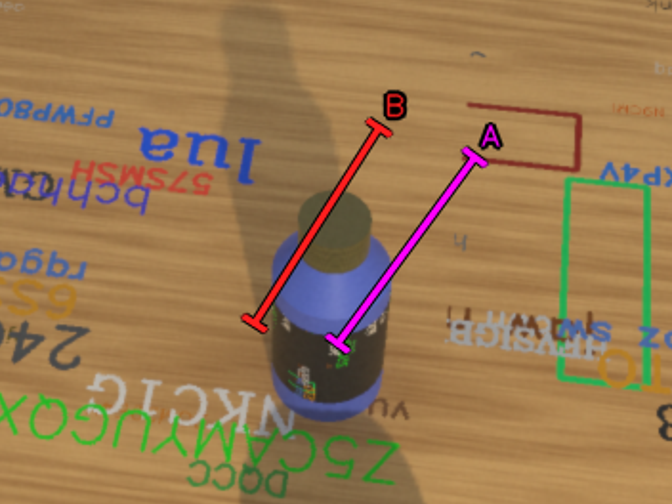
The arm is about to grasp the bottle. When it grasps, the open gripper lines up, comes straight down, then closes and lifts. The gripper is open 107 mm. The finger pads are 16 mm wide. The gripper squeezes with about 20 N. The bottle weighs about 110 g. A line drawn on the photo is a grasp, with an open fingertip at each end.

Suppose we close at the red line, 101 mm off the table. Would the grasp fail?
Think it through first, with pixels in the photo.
Open fingertips: [254, 323] and [379, 127]
Way in: clear.
The fingers overlap it by 9 mm from their tips.
Width at the pads: 27 mm
Once gripped, the pads press on it head-on.
Weight: about 110 g
Center of mass: [329, 312], 8 mm horizontally from the middle of where it's gripped
The pads can hold that.
Answer: No
